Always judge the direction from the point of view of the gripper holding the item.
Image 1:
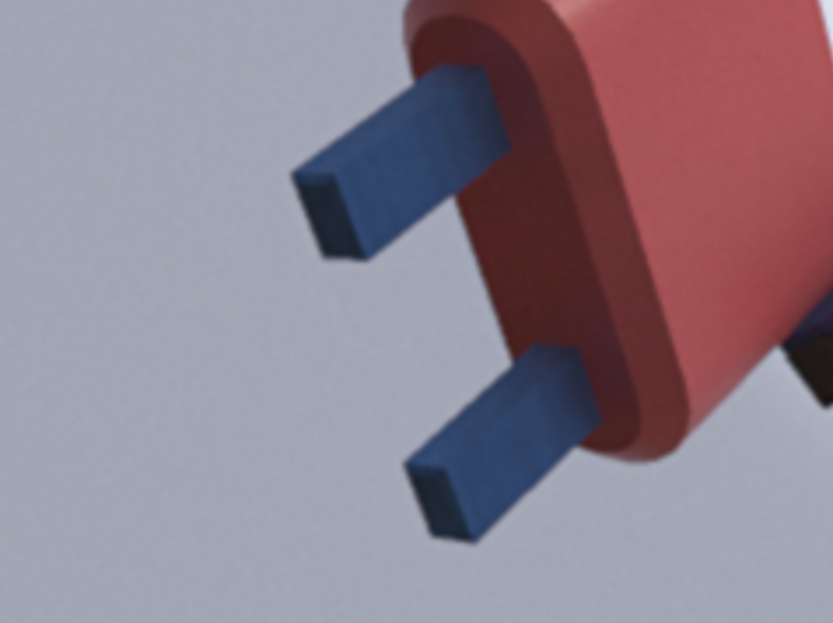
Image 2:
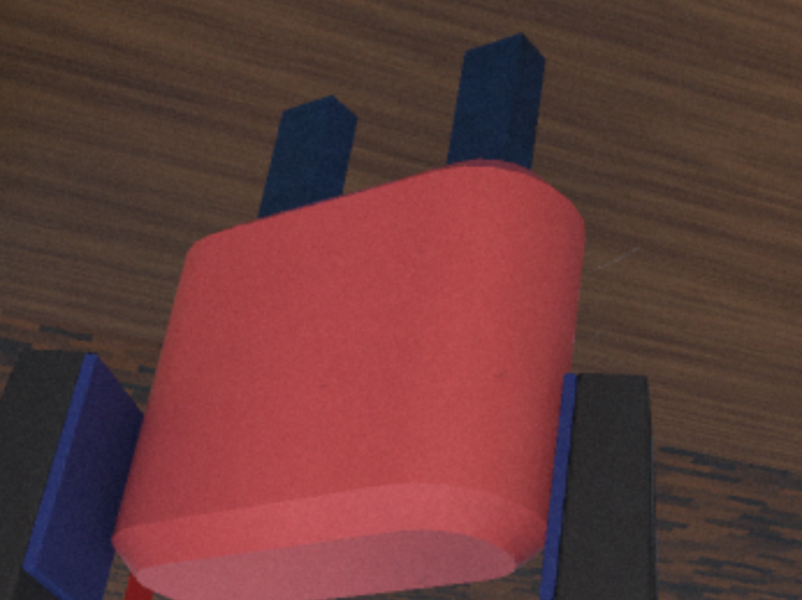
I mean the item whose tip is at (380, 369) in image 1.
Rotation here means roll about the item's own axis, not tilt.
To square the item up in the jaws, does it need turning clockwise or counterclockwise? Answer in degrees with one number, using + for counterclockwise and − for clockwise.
-26
